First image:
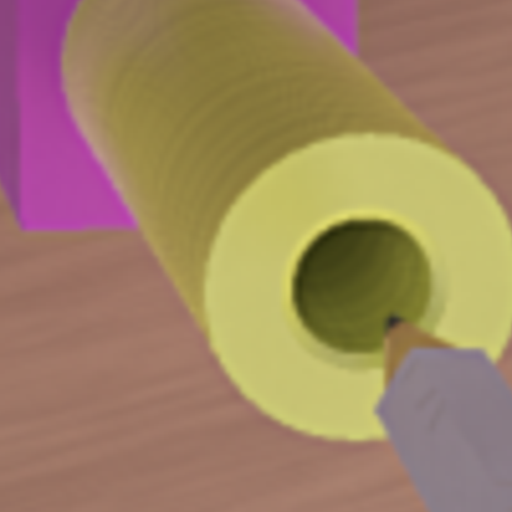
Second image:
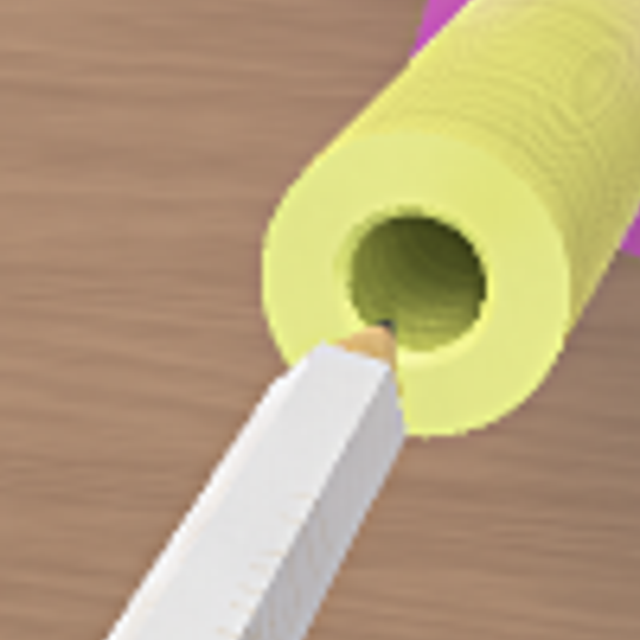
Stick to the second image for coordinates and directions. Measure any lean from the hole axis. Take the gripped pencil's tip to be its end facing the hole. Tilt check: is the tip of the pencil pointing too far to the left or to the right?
left
